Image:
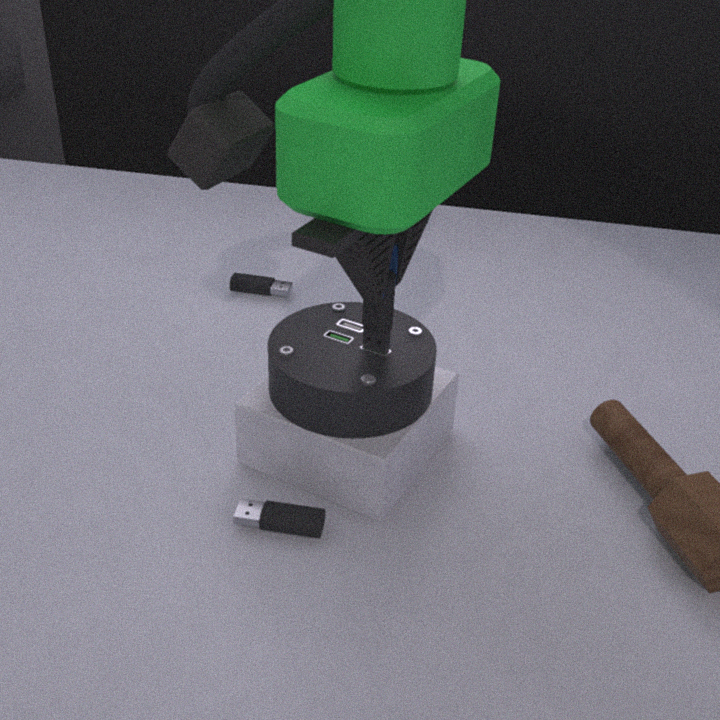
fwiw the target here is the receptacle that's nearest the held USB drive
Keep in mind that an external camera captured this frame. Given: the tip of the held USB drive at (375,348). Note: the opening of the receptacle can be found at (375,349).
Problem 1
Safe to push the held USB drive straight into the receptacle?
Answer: Yes. It's lined up and straight, so guide it straight in.

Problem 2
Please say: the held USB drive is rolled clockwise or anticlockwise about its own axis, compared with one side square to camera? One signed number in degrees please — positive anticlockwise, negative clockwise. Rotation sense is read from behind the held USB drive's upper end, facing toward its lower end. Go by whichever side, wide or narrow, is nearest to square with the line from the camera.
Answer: -26
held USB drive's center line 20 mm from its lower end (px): (378,311)
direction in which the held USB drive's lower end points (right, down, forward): [-0.04, 0.83, 0.56]

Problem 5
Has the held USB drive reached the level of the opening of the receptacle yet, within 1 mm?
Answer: yes
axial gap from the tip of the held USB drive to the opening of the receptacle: 0.2 mm
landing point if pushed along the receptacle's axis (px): (375,348)
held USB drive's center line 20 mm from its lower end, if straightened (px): (377,311)
